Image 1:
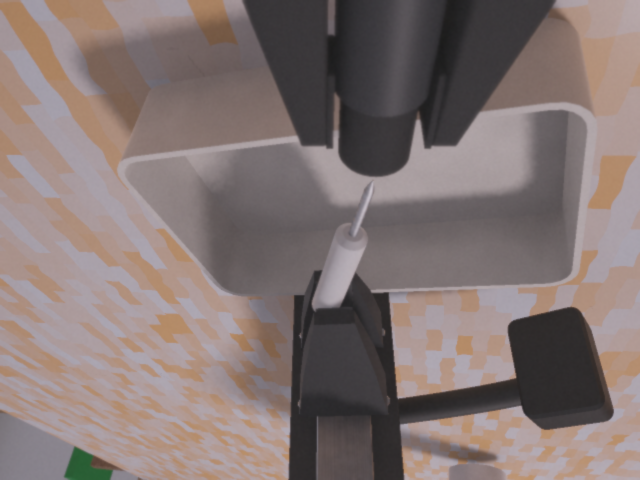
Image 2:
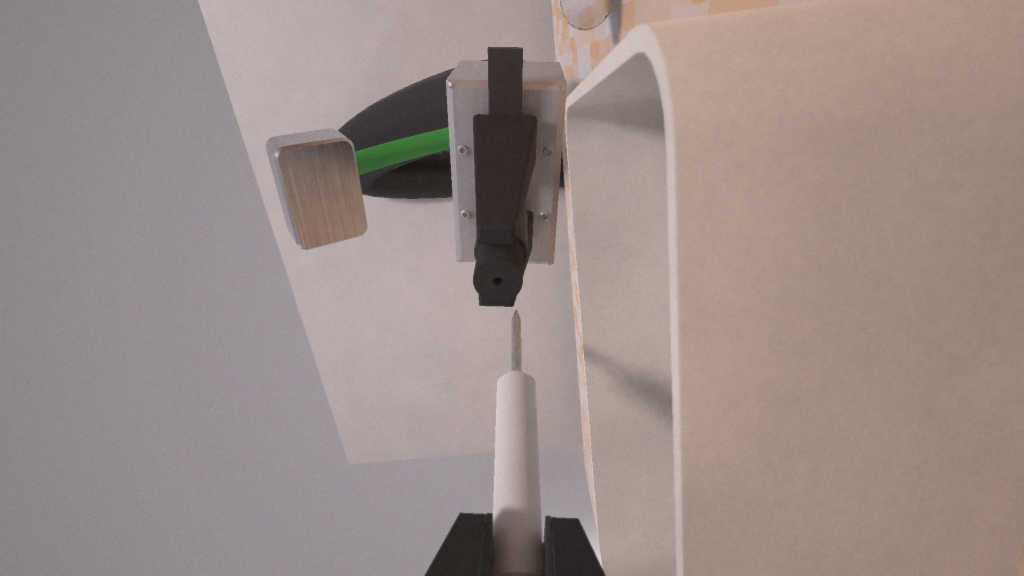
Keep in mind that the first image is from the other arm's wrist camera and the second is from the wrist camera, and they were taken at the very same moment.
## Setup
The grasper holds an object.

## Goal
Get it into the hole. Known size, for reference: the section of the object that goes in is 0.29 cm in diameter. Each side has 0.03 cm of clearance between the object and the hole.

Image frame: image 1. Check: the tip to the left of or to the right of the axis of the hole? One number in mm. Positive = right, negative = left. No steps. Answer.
0.7
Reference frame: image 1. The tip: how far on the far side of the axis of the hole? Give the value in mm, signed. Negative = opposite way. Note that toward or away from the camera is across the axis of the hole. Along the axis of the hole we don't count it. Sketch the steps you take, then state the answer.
Image 1: tip at (373, 180), hole at (373, 150)
Image 2: tip at (516, 309), hole at (497, 281)
Let g be the gap along the axis, d the offset away from image 1's camera, and s the offset to the right in image 1
s ≈ 0.7 mm
In image 1 it looks 8.1 mm out along the axis: 0.71 g - 0.71 d = 8.1
In image 2 it looks 6.6 mm across the axis (right is positive): 0.97 d - 0.22 s = 6.6
Solving: g = 18.4 mm, d = 7.0 mm
Answer: 7.0
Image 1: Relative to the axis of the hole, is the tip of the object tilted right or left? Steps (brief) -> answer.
Tip at (373, 180)
50 mm back along its center line: (338, 271)
If it were straight, that would be at (362, 276)
The difference has a component of 24.2 px left
At about 2.88 px/mm, that's 24.2 / 2.88 = 8.4 mm
Its rear end leans asin(8.4 / 50) = 10° that way, so its tip points right
Answer: Right
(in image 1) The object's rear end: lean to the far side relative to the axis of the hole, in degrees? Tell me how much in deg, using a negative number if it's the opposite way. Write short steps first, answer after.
Tip at (373, 180)
50 mm back along its center line: (338, 271)
If it were straight, that would be at (362, 276)
The difference has a component of 0.7 px to the far side
At about 2.44 px/mm, that's 0.7 / 2.44 = 0.3 mm
Its rear end leans asin(0.3 / 50) = 0° that way
Answer: 0
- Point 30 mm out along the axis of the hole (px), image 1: (365, 225)
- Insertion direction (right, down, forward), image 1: [0.00, -0.58, -0.81]
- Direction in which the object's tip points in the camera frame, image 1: [0.17, -0.55, -0.82]
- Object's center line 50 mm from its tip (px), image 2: (517, 461)
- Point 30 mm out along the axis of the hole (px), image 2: (492, 336)
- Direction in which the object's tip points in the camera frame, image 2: [0.00, -0.68, 0.73]
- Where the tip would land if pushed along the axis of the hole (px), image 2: (517, 278)
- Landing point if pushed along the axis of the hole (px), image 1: (378, 130)
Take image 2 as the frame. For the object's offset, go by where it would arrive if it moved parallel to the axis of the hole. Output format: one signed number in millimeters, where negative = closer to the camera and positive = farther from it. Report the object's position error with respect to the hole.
-1.9
